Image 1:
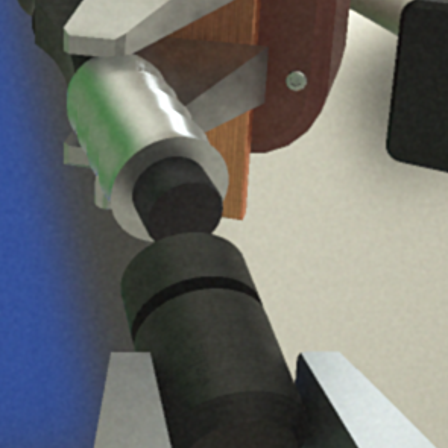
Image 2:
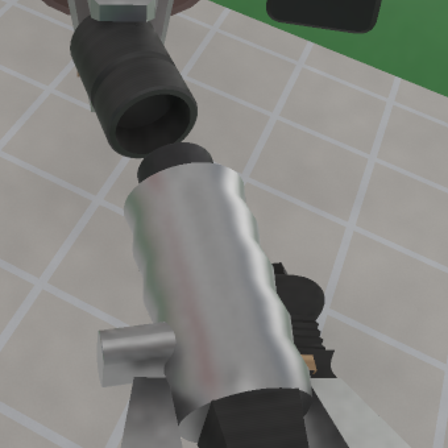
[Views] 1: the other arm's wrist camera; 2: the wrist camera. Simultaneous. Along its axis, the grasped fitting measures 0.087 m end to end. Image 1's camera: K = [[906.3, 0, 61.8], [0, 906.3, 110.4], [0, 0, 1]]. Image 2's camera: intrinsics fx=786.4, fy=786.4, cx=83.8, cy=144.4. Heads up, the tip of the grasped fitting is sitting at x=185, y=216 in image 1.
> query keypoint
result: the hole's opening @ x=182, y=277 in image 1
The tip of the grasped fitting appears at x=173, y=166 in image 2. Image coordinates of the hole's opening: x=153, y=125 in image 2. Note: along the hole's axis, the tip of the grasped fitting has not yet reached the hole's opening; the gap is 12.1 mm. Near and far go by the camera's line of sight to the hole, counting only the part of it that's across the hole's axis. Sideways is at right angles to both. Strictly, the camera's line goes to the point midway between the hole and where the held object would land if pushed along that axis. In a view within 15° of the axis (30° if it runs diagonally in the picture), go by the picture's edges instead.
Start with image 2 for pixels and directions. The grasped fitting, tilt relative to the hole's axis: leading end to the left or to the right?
Right

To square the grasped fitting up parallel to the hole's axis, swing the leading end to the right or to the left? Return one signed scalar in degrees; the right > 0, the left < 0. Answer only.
-9

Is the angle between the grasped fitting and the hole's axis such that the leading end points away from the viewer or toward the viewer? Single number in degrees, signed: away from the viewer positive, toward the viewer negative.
-2

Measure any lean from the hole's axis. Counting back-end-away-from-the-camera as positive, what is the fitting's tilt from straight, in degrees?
2 degrees

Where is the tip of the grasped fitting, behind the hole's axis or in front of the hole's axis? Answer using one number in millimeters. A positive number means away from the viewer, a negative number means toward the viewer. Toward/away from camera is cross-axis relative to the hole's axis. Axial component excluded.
-3.6

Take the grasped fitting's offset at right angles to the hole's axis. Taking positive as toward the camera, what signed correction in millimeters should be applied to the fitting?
-3.6 mm
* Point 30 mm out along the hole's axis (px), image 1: x=135, y=128
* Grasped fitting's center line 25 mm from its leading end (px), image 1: x=131, y=125
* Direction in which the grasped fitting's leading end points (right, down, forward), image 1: [0.21, 0.45, -0.87]
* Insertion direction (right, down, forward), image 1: [0.12, 0.57, -0.82]
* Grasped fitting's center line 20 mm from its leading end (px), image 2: x=209, y=290
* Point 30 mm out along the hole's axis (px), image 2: x=230, y=278
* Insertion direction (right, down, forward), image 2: [-0.27, -0.67, 0.69]
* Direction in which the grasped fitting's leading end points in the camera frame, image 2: [-0.15, -0.76, 0.64]
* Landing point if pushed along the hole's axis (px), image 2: x=146, y=110
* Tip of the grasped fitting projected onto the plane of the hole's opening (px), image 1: x=209, y=284
